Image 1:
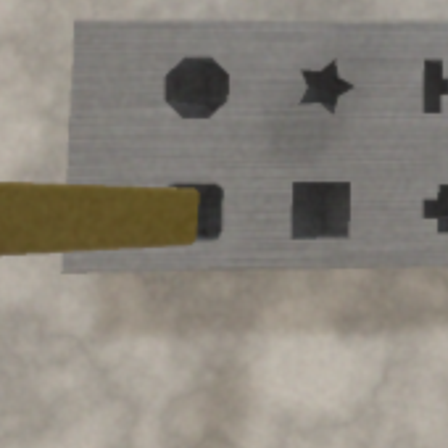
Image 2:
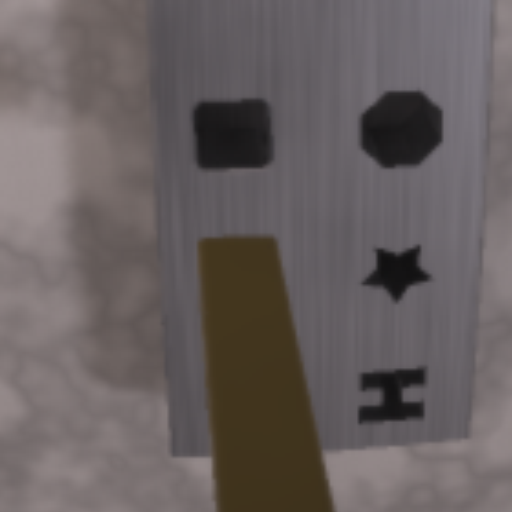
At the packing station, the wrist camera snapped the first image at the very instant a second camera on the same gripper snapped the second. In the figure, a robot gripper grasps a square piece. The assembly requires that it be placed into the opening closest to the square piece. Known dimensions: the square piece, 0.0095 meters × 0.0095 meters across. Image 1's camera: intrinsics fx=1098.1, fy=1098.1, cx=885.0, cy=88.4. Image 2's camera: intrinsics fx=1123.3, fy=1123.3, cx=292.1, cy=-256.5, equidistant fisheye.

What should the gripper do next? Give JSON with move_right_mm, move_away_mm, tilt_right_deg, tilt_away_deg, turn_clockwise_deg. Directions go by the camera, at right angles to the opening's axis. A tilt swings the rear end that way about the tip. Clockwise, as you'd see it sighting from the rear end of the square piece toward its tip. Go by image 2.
{"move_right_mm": 0.7, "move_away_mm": -8.1, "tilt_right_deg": -1, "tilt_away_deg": 0, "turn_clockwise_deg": 0}
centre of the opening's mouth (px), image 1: (191,212)
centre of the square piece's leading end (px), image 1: (167,217)
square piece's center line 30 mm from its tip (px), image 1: (42,218)
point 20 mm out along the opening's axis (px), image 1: (125,215)
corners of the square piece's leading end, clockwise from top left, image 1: (139,188), (199,188), (195,245), (135,246)
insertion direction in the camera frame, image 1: [-0.07, 0.08, 0.99]
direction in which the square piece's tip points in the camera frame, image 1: [-0.07, 0.11, 0.99]
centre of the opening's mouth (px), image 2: (232,137)
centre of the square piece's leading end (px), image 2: (237,269)
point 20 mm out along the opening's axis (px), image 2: (238,203)
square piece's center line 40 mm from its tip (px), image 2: (268,484)
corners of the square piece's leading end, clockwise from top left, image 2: (197,237), (277,234), (277,300), (199,303)
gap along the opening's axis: 22.2 mm
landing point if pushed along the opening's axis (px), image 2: (231,189)
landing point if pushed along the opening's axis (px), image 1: (236,213)
